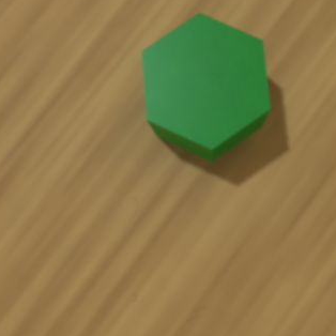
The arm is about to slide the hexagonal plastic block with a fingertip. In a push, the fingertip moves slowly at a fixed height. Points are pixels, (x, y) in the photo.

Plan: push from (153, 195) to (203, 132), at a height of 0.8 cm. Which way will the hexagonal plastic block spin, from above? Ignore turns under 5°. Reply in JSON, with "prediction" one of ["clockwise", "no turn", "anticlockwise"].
{"prediction": "anticlockwise"}
